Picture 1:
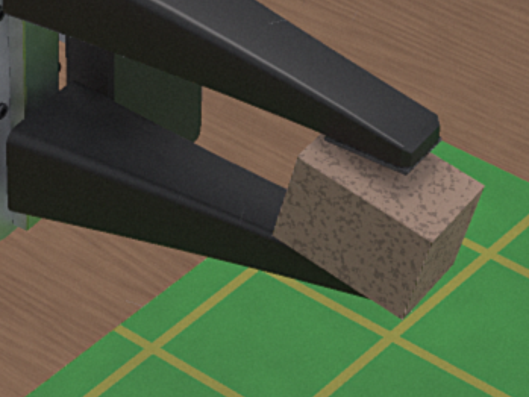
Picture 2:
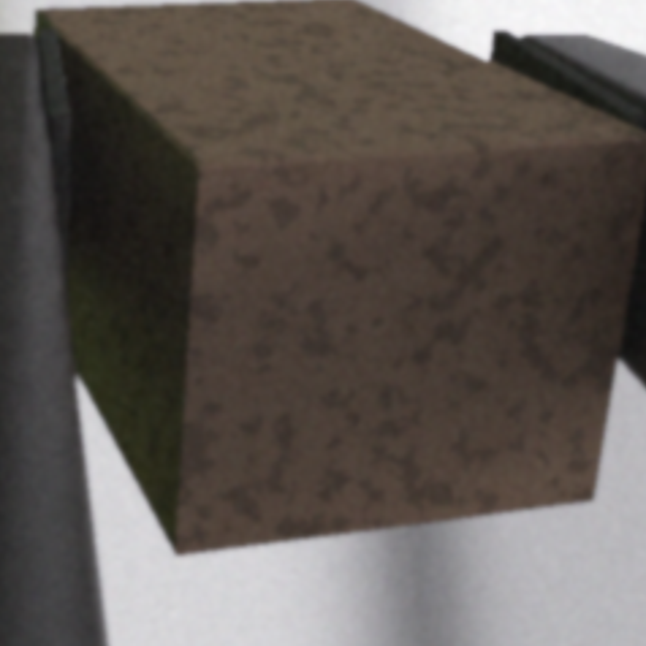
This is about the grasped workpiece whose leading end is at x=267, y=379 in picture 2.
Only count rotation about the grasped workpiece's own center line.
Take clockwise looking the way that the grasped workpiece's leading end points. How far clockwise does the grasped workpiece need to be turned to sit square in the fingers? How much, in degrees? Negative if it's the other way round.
12

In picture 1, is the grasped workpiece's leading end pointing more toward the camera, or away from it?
toward

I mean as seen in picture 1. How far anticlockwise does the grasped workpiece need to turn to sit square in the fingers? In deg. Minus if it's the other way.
12

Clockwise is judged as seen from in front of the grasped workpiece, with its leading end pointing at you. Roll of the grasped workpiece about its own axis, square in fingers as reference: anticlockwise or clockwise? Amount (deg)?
12 deg clockwise
